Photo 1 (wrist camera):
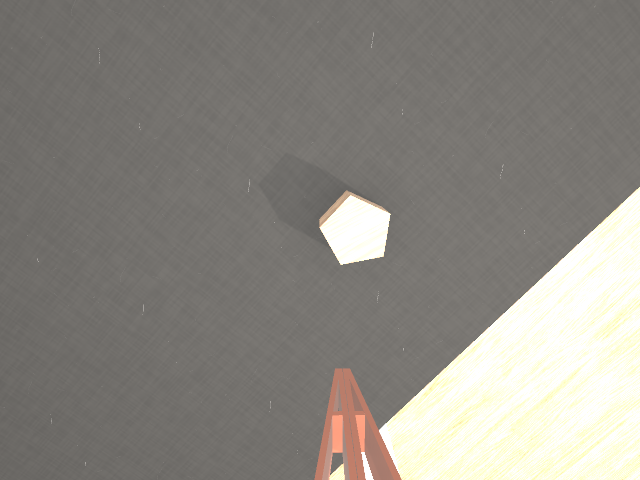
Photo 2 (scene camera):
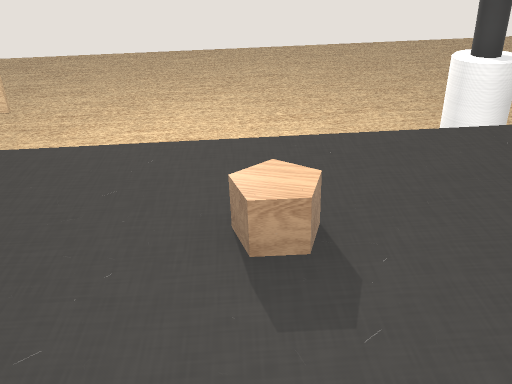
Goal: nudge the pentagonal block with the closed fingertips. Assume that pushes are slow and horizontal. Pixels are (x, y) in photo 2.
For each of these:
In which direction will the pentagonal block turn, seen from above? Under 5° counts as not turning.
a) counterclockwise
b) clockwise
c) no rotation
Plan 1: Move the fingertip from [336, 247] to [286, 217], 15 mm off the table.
c
